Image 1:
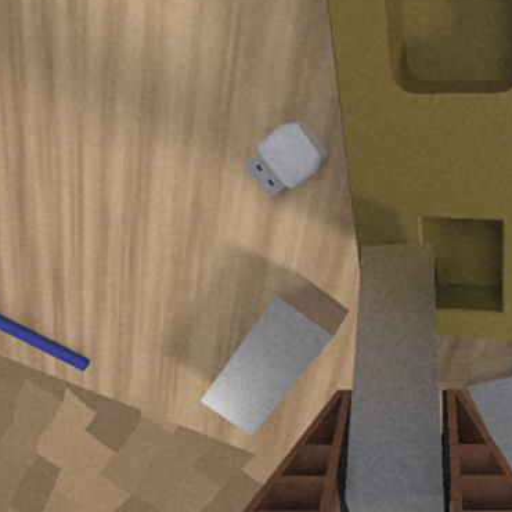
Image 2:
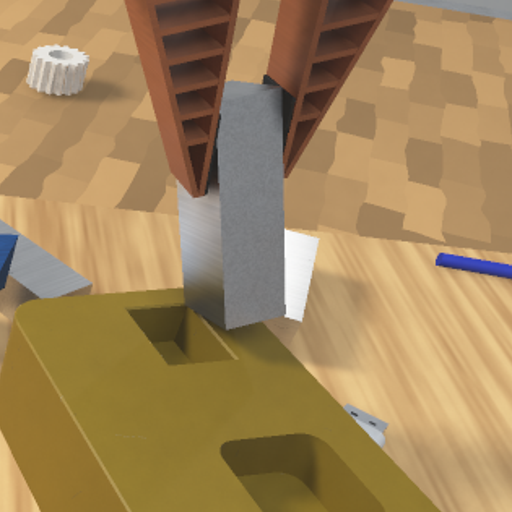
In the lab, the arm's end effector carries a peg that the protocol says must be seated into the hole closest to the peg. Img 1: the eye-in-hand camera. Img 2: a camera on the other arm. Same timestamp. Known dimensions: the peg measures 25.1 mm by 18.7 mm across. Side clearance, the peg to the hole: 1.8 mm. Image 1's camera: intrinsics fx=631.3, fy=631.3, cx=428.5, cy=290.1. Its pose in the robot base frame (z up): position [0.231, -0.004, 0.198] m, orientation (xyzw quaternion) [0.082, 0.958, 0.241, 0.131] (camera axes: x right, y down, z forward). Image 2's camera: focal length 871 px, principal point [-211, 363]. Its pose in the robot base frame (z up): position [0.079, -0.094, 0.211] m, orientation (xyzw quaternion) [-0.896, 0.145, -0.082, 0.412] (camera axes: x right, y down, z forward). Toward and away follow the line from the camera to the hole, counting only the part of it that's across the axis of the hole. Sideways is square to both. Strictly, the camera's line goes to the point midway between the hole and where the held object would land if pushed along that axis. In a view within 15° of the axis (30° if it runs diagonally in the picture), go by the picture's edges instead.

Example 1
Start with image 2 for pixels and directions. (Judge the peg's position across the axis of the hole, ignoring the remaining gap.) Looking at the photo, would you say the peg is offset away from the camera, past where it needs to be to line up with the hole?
Yes

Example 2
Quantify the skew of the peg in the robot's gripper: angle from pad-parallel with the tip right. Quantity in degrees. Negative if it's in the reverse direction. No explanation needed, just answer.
+1

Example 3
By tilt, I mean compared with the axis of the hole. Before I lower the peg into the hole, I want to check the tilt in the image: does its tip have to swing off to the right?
No

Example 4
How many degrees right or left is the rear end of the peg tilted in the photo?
22° left.

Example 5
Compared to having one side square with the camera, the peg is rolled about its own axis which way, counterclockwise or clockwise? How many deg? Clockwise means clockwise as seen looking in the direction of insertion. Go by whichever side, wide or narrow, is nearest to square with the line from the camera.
counterclockwise, 29°

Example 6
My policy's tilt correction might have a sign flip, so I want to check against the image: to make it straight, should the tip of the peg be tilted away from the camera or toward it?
The tip should be tilted away from the camera.

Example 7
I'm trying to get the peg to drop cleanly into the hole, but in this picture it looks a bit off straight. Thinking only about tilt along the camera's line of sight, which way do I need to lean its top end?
Toward the camera
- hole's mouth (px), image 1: [462, 267]
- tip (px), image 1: [400, 277]
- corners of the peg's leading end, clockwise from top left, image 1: [361, 245], [433, 242], [435, 305], [371, 307]
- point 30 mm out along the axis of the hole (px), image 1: [441, 323]
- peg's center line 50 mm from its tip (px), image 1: [399, 440]
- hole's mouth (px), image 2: [179, 332]
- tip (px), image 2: [233, 309]
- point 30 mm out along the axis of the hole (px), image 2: [211, 253]
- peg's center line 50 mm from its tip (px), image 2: [226, 154]
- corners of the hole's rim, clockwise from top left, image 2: [127, 308], [188, 303], [235, 358], [169, 364]
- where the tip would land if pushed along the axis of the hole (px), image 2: [224, 327]
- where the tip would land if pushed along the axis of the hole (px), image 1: [407, 265]

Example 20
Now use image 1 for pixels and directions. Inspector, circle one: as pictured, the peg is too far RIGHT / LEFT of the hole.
Left

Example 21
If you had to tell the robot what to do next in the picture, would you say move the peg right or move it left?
I'd say move it right.
